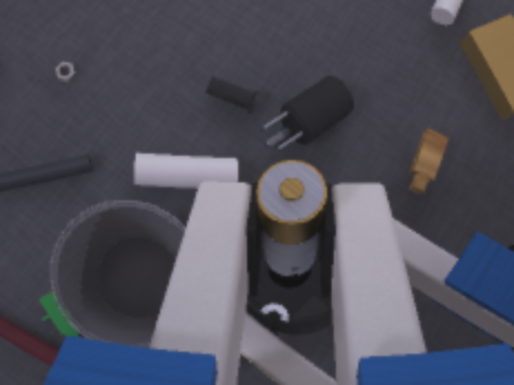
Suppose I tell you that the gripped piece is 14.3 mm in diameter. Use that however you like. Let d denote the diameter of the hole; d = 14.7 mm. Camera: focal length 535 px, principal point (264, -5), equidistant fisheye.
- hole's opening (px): (289, 267)
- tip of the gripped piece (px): (290, 252)
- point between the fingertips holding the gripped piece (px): (291, 217)
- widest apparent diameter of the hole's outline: 44 px
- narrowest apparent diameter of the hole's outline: 40 px
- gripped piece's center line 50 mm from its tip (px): (291, 190)
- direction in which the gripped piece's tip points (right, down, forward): [0.04, 0.67, 0.74]
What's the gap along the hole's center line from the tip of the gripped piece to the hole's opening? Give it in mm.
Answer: Hard to tell when looking along the axis: about 17 to 37 mm. A look from the side would help.
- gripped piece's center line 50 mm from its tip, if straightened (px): (291, 184)
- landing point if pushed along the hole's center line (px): (289, 277)
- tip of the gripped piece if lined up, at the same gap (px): (290, 241)
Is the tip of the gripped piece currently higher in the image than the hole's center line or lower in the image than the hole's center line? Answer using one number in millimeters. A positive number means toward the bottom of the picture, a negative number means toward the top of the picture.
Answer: 3.5
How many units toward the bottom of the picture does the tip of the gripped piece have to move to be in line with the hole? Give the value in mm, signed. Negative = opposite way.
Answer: -3.5
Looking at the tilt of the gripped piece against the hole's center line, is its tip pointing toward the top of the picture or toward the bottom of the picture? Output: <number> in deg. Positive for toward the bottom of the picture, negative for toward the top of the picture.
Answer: -2
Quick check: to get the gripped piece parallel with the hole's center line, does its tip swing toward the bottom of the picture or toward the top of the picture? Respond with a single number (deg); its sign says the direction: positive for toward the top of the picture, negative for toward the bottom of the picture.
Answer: -2
